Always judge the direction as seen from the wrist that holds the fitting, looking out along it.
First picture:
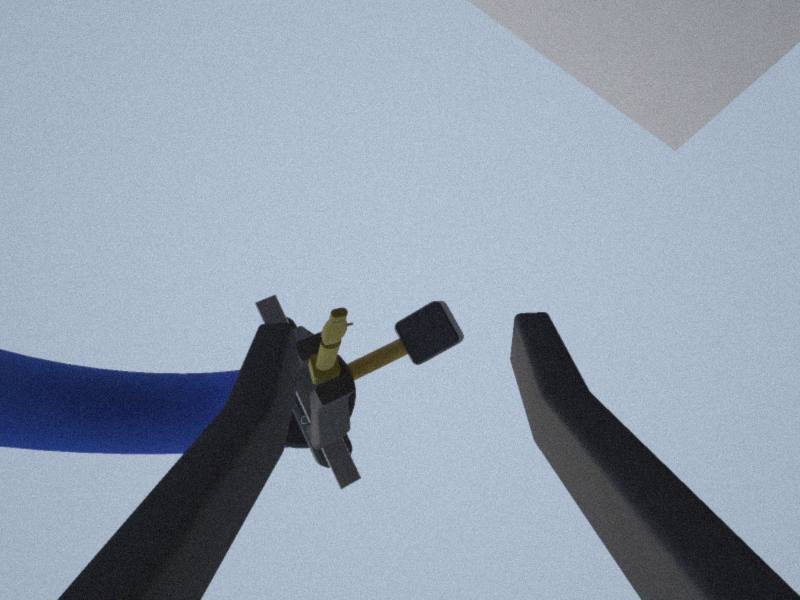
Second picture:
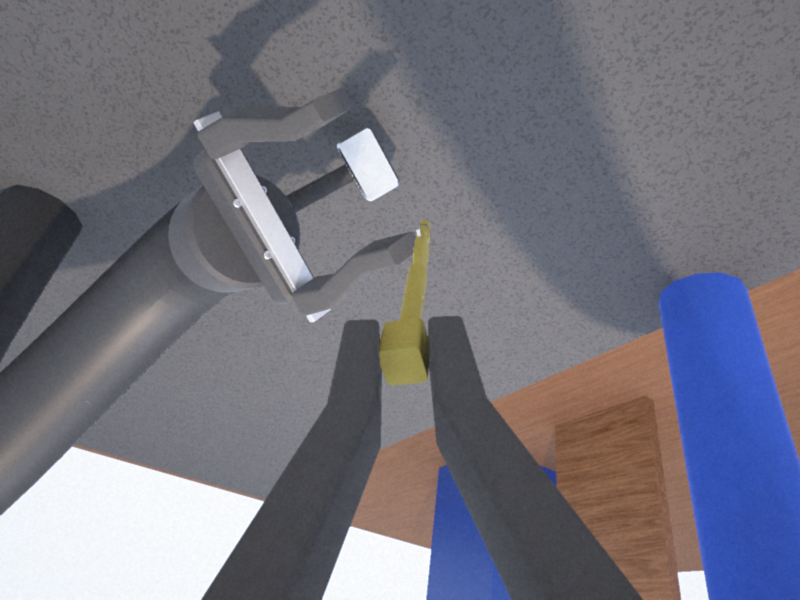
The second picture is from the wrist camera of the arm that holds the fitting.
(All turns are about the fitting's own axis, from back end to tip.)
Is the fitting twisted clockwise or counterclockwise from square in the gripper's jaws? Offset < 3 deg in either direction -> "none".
counterclockwise
